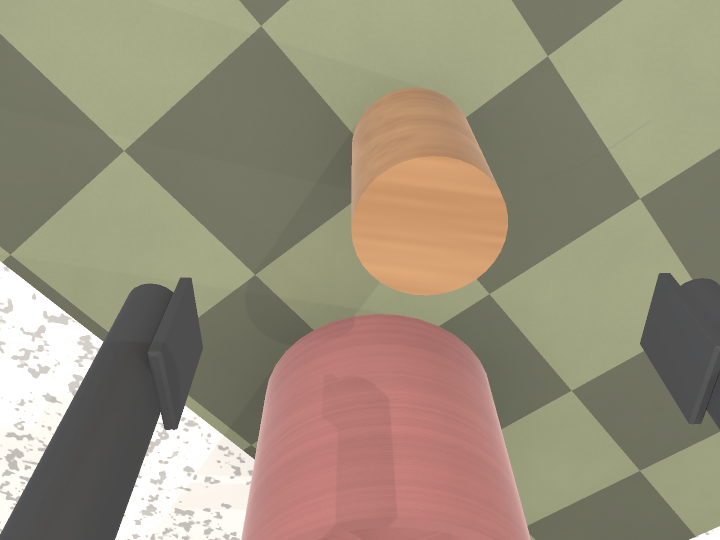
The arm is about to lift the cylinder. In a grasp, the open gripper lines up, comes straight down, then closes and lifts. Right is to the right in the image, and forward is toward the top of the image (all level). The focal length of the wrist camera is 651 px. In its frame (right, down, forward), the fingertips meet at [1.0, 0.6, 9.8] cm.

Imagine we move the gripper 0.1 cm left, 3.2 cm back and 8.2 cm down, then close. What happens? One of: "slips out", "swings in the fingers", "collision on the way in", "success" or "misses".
slips out

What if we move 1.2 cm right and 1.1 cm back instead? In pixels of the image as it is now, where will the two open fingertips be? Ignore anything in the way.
[282, 370] and [706, 366]

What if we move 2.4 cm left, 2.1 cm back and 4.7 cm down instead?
[148, 269] and [444, 266]

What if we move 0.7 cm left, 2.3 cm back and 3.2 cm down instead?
[207, 316] and [529, 313]

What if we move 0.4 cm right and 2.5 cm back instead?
[239, 431] and [637, 427]

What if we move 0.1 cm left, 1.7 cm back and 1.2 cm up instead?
[187, 453] and [643, 448]

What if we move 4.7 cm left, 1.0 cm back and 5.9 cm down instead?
[55, 204] and [343, 202]
